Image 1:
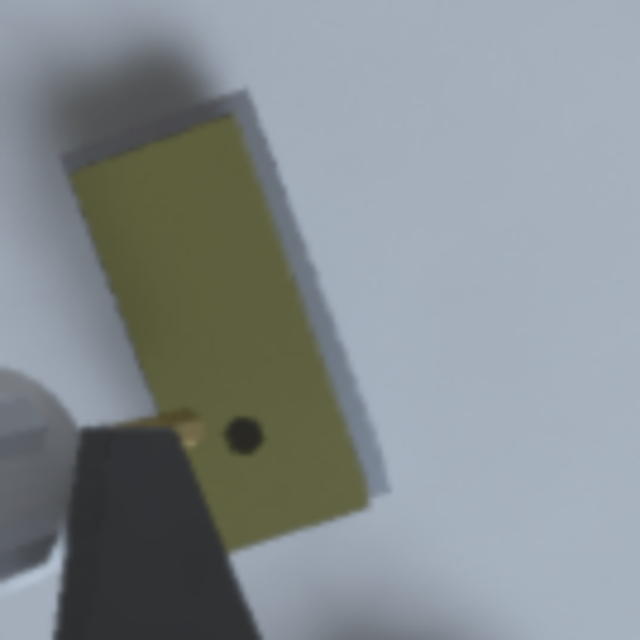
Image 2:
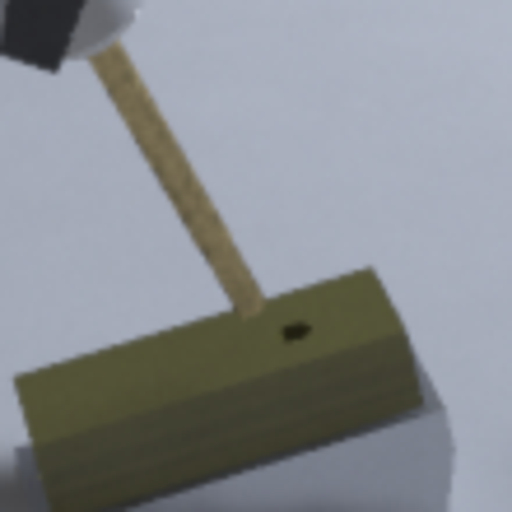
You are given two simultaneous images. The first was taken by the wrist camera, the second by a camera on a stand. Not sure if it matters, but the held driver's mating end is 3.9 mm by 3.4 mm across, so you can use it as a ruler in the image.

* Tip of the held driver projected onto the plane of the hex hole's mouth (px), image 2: (265, 359)
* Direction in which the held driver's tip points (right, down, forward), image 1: [0.27, -0.11, 0.96]
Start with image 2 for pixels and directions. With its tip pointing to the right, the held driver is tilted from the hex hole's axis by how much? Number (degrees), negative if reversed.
+13
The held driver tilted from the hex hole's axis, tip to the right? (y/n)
Yes
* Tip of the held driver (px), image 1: (187, 427)
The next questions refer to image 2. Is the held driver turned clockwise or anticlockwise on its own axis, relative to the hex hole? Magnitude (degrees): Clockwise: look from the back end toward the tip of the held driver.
Unclear from this view: somewhere between 23° clockwise and 7° anticlockwise. A closer look or another angle would help.
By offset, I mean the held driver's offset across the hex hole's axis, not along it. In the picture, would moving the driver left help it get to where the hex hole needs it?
No
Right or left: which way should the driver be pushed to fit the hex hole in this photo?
It should be pushed to the right.
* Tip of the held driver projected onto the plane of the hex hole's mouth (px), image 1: (192, 411)
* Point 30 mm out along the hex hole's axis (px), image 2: (234, 92)
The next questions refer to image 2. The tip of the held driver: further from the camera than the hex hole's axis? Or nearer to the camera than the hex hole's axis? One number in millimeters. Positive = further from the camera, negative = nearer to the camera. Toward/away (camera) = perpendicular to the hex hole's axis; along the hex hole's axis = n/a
-4
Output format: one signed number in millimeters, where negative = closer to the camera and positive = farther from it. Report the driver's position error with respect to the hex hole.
-4
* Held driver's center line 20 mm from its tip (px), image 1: (113, 446)
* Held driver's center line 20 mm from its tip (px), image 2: (177, 177)
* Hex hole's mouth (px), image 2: (293, 332)
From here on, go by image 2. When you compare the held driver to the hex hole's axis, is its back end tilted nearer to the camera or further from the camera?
Nearer
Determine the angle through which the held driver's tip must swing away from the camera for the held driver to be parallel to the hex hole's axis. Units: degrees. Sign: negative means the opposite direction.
-12
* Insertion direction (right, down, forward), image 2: [0.19, 0.93, 0.32]
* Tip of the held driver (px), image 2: (252, 307)
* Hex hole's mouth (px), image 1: (243, 436)
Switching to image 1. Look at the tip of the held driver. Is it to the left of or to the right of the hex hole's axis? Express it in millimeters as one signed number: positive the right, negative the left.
-5
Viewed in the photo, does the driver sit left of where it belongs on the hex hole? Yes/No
Yes
